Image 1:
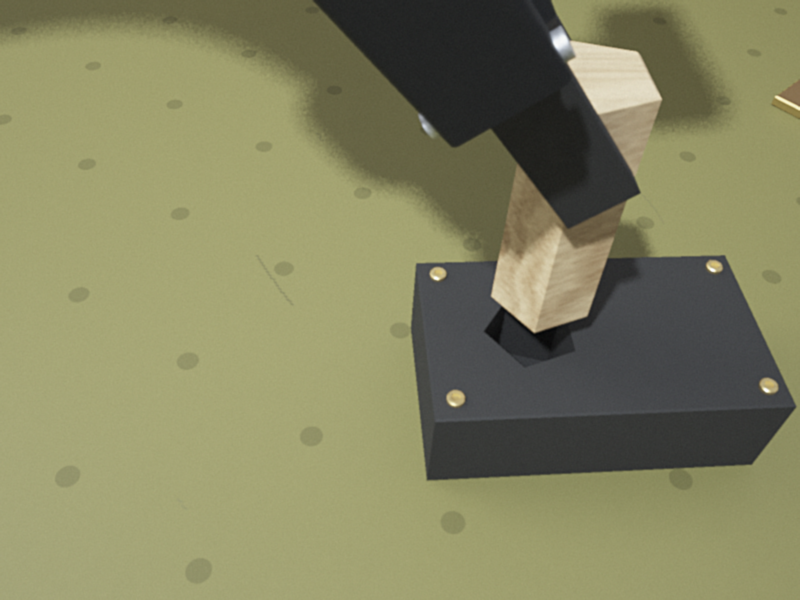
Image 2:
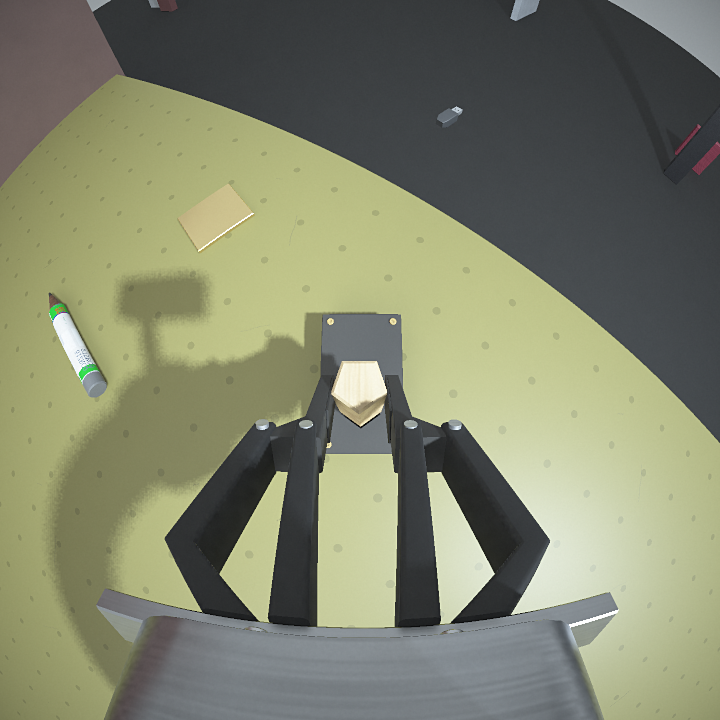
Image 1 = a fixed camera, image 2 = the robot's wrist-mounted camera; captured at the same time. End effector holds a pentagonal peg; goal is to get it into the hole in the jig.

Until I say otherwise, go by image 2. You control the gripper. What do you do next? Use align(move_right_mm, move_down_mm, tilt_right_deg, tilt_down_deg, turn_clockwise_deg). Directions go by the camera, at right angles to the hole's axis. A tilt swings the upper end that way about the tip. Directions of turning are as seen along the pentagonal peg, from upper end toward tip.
align(0.0, 0.0, 0, 0, 0)
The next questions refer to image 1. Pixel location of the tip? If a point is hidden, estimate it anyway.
x=539, y=297
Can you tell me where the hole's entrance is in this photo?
x=531, y=329
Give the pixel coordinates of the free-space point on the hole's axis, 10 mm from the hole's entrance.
x=538, y=304
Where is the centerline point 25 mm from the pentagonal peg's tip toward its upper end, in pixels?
x=559, y=223
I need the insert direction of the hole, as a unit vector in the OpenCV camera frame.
[-0.04, 0.65, 0.76]
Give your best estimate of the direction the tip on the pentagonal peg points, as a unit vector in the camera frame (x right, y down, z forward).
[-0.04, 0.65, 0.76]
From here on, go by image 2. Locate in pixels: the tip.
x=360, y=405
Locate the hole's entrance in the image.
x=360, y=408
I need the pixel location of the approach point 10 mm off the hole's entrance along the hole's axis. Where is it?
x=360, y=406
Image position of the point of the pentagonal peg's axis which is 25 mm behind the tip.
x=360, y=398
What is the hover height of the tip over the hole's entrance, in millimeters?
12.5
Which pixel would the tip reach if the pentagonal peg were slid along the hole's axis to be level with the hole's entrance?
x=360, y=408
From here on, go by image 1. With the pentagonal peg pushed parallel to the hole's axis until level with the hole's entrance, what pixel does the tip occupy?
x=531, y=329
